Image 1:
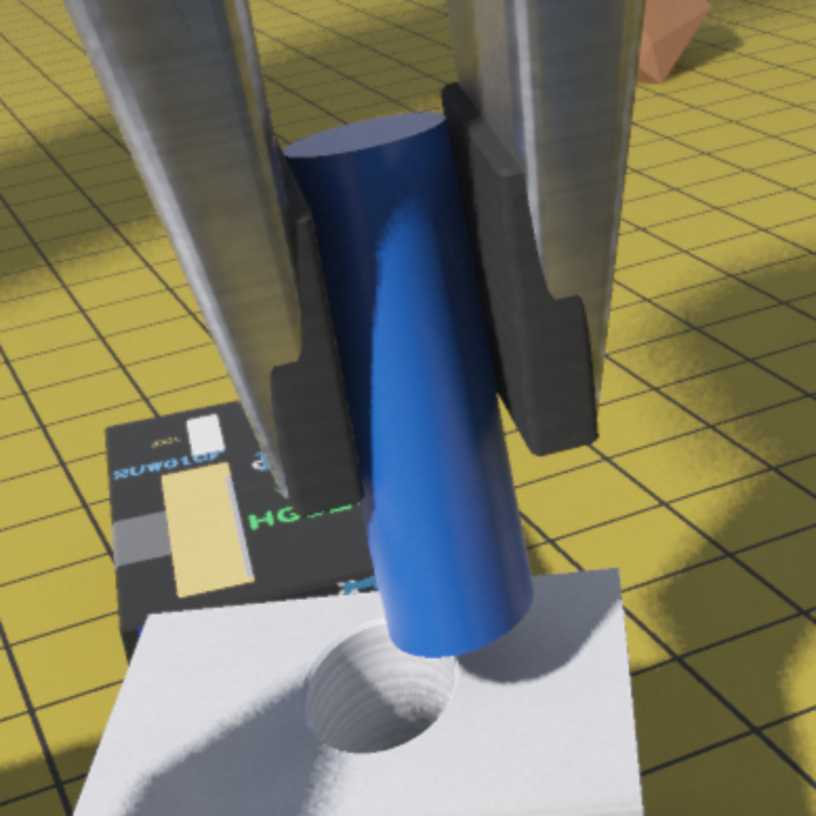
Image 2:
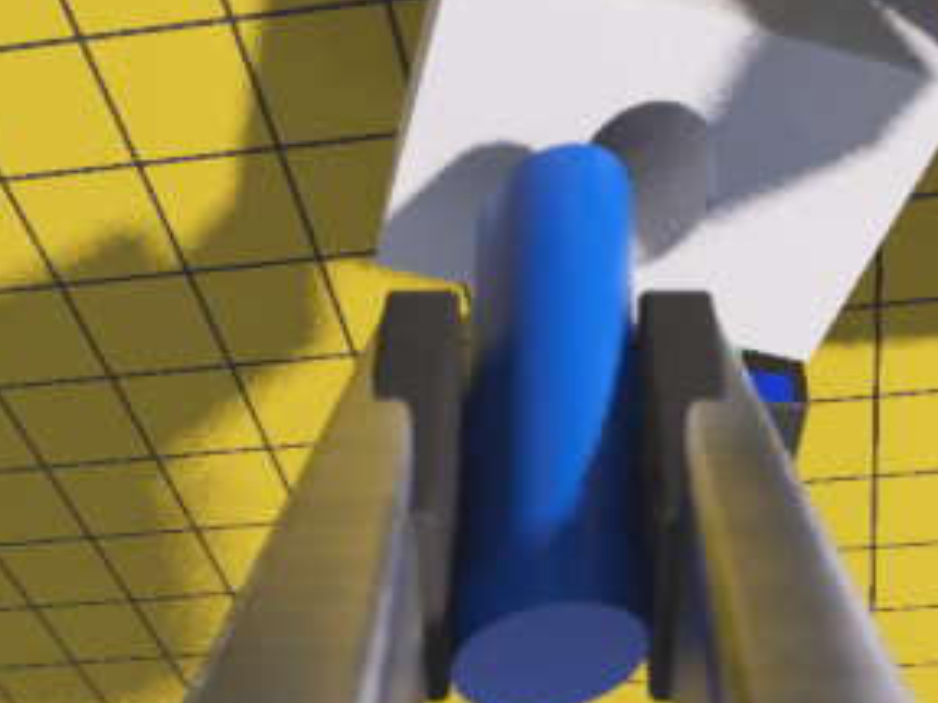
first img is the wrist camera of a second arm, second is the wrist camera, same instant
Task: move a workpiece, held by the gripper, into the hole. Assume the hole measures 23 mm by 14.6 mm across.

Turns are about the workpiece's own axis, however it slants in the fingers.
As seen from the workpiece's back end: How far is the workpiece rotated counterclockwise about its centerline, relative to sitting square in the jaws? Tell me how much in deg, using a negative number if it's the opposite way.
-20
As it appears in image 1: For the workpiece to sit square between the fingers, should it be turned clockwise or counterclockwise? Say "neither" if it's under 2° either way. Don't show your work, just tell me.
Counterclockwise
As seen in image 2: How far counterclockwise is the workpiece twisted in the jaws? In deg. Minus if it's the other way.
-20
